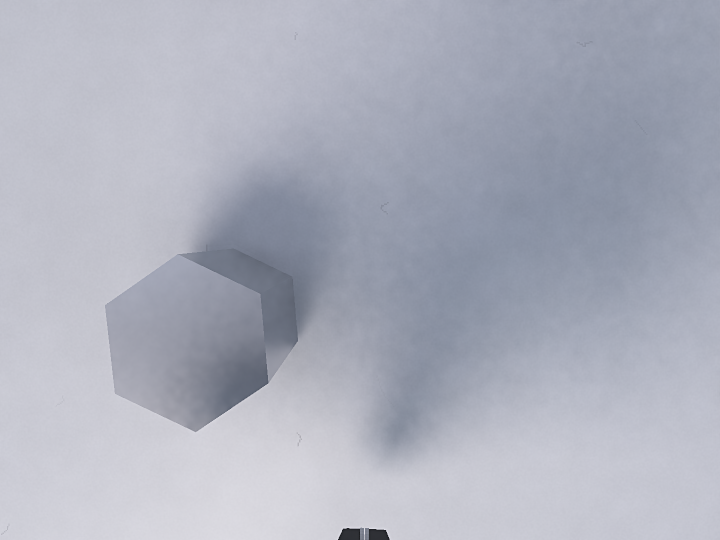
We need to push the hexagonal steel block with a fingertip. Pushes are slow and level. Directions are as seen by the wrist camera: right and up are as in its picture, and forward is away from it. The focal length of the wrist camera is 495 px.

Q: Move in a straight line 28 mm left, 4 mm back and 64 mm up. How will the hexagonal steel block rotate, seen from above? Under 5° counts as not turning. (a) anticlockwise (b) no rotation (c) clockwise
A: a
